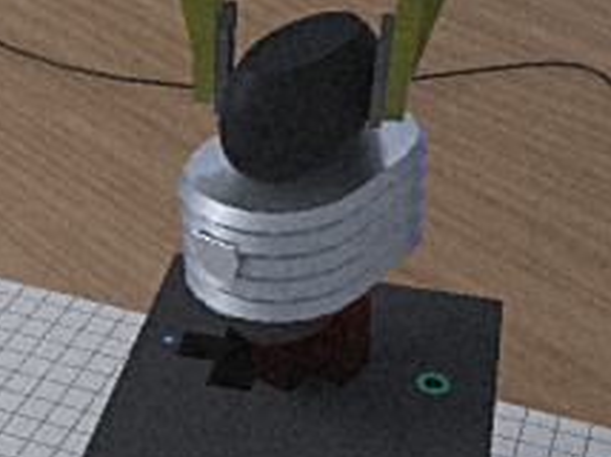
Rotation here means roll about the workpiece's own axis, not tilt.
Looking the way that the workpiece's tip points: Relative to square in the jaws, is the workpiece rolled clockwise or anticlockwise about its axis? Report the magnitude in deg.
32° clockwise
